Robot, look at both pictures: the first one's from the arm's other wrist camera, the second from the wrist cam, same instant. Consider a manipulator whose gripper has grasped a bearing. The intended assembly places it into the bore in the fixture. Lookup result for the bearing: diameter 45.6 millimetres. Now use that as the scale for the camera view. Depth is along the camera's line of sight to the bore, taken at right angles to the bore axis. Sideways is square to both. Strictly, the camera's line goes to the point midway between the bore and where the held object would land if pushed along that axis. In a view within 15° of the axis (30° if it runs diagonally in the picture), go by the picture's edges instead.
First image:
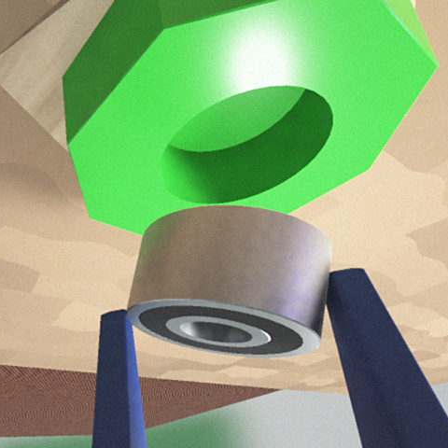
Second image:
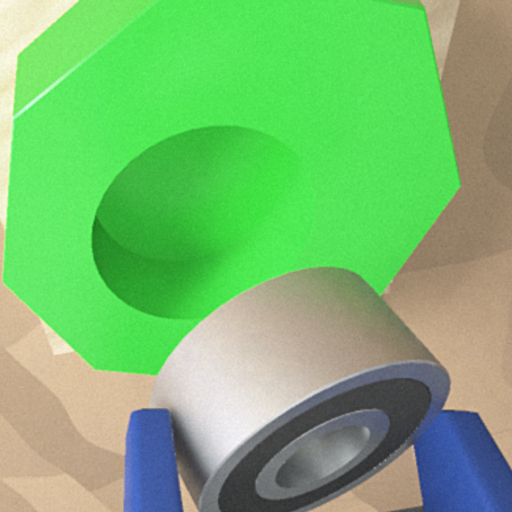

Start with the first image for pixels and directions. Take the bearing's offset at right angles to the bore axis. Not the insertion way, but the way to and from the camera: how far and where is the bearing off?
6.2 mm too close to the camera
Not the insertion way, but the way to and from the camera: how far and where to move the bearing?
6.2 mm farther from the camera
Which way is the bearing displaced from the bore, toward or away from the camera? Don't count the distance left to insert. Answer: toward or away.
toward
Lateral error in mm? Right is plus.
-7.8 mm
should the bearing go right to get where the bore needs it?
yes
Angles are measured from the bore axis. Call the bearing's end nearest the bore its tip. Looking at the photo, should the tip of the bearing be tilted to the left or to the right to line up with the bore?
To the left.
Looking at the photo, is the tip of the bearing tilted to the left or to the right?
To the right.
